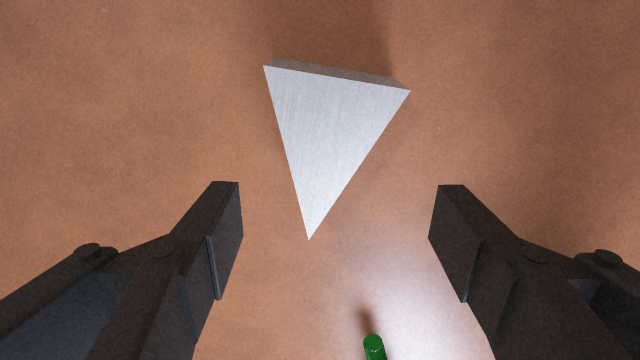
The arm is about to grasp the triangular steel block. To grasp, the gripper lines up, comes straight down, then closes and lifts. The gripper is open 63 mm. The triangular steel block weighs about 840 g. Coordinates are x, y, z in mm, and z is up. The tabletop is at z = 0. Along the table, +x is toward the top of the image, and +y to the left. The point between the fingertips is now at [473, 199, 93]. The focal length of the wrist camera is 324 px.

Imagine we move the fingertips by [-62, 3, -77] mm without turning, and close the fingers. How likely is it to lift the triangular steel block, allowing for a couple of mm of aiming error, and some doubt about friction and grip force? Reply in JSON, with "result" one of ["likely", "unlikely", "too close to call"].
{"result": "unlikely"}

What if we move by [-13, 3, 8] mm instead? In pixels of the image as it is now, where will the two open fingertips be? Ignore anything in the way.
[231, 257] and [425, 259]

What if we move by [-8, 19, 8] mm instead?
[179, 244] and [378, 247]

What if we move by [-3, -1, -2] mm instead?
[245, 214] and [431, 216]

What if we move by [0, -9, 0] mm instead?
[268, 209] and [459, 212]

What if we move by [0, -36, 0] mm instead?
[350, 208] and [540, 211]

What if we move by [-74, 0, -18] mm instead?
[266, 322] and [396, 323]

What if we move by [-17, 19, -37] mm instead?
[221, 199] and [360, 201]

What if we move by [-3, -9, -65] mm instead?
[286, 148] and [408, 150]
